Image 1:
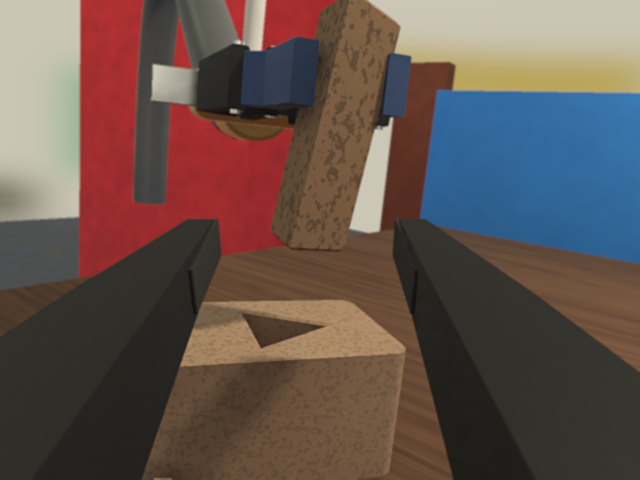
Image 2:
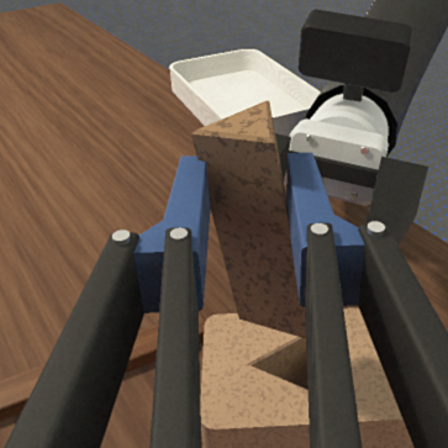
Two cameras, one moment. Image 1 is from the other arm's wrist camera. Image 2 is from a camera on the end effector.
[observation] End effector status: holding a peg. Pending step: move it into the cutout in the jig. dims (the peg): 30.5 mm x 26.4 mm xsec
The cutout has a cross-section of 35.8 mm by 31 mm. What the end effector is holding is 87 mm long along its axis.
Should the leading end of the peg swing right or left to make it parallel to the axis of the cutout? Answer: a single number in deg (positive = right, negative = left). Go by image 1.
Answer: 8.4
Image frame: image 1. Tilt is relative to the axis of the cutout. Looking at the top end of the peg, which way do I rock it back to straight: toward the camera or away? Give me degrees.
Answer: Toward the camera, 2.1°
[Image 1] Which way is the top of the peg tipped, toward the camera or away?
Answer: away
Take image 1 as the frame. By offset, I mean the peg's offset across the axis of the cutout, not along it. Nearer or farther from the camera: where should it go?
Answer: nearer
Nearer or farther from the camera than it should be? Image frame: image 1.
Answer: farther
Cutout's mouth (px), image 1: (277, 326)
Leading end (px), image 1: (301, 245)
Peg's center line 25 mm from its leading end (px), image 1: (316, 180)
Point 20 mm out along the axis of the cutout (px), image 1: (282, 275)
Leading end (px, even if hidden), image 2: (283, 314)
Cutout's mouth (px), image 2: (298, 361)
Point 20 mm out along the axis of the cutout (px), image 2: (299, 328)
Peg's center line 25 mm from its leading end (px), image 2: (273, 267)
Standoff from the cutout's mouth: 0.0310 m
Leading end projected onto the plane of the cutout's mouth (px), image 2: (282, 367)
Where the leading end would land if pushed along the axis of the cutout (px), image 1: (293, 323)
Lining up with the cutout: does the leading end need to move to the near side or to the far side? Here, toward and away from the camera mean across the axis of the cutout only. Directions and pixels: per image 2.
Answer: Far side
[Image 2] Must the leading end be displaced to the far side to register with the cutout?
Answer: Yes
